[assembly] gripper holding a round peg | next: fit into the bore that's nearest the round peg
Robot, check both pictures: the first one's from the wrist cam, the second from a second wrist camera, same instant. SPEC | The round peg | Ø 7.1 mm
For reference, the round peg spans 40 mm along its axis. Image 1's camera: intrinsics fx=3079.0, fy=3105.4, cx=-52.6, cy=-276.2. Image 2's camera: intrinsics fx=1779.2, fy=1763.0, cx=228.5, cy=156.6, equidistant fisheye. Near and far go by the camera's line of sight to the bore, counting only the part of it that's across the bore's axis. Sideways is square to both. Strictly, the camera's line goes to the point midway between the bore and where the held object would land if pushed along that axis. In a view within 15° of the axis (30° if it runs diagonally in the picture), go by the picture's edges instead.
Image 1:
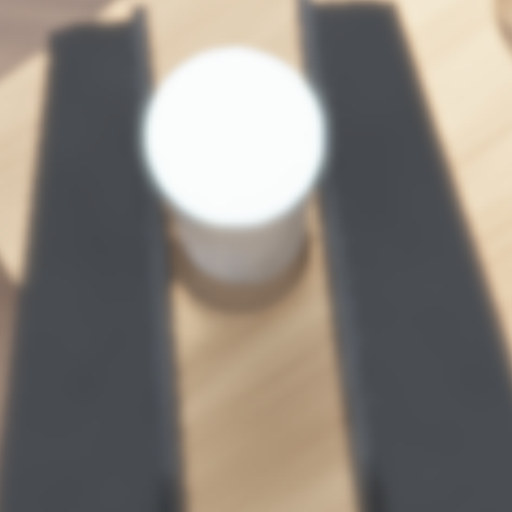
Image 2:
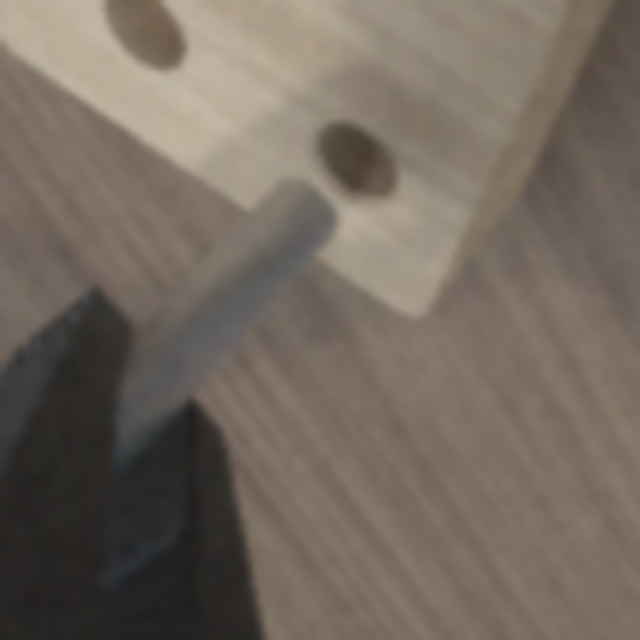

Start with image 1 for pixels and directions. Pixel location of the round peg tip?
(242, 218)
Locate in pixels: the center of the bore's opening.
(237, 238)
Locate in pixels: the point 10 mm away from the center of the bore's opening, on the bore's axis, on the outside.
(236, 223)
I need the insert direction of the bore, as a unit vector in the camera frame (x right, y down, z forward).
[0.10, 0.24, 0.97]
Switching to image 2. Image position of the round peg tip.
(305, 208)
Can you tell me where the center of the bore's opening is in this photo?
(353, 164)
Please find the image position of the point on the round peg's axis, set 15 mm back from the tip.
(207, 315)
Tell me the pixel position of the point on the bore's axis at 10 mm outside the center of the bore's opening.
(292, 231)
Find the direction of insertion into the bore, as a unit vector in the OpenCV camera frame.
[0.57, -0.58, 0.58]
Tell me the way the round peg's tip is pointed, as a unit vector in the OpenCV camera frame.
[0.57, -0.58, 0.58]
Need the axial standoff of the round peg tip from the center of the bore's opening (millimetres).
7
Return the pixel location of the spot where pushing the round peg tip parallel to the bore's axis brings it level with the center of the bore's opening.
(347, 163)
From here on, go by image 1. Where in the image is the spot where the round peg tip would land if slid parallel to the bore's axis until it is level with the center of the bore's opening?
(243, 228)
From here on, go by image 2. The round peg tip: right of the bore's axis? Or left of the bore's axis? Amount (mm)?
0 mm
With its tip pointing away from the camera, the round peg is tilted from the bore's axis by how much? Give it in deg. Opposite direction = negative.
0
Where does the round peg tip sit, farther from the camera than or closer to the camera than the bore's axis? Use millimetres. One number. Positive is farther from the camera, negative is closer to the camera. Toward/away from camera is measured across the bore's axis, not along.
0
